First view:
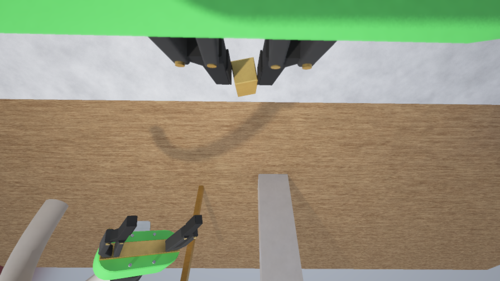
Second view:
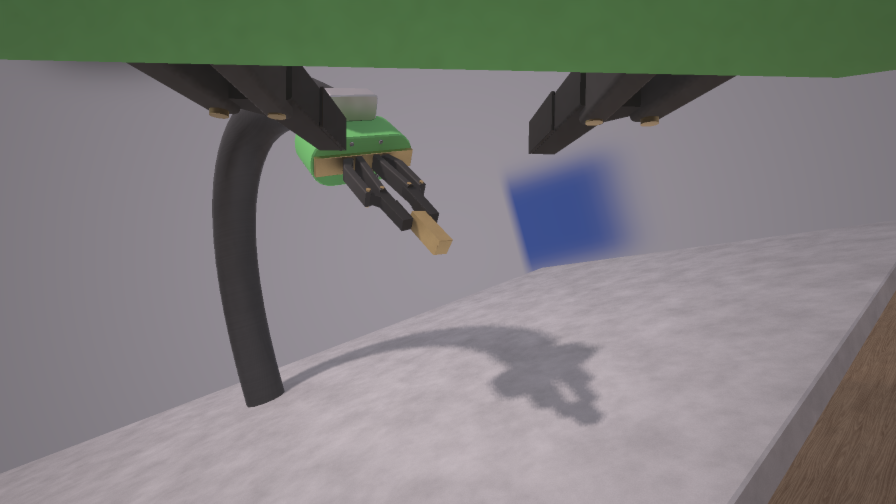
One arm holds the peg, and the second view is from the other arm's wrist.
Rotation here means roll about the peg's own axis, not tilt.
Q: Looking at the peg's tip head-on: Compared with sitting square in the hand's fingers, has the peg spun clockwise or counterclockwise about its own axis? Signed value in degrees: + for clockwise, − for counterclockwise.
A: 12
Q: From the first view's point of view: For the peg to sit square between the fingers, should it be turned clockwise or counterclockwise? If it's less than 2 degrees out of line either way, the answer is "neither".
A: Clockwise
